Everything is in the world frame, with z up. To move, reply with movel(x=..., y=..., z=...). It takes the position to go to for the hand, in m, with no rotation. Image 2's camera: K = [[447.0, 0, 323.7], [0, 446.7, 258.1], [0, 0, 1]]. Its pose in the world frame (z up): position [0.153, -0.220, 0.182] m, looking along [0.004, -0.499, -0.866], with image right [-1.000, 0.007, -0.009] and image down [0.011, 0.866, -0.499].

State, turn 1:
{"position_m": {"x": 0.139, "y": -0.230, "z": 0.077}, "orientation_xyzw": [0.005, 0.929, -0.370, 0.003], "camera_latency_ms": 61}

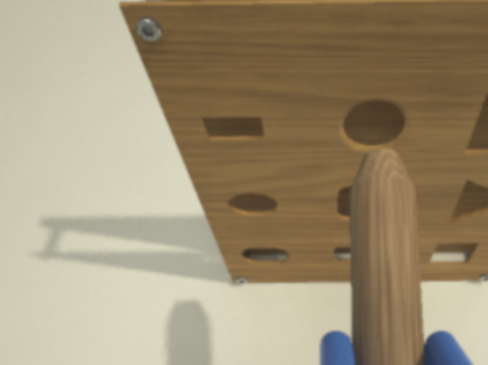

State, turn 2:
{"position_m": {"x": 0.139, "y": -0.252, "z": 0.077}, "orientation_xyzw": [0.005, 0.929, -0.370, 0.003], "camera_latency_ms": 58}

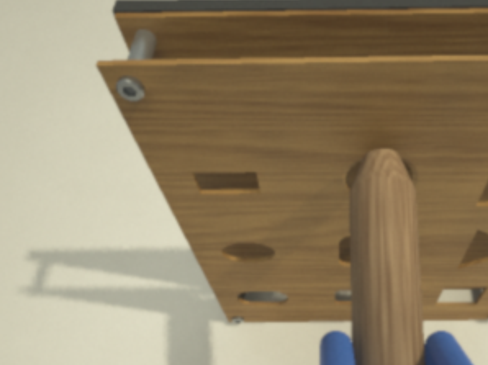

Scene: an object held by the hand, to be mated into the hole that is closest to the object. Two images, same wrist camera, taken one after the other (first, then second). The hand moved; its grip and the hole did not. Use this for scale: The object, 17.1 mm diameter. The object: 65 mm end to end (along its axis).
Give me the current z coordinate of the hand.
0.077 m
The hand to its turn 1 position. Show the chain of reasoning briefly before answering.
Now at {"x": 0.139, "y": -0.252, "z": 0.077}
Move by {"x": 0.000, "y": 0.022, "z": 0.000}
x: 0.139 + 0.000 = 0.139
y: -0.252 + 0.022 = -0.230
z: 0.077 + 0.000 = 0.077
=> movel(x=0.139, y=-0.230, z=0.077)
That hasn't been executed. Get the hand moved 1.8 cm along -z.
movel(x=0.139, y=-0.252, z=0.059)
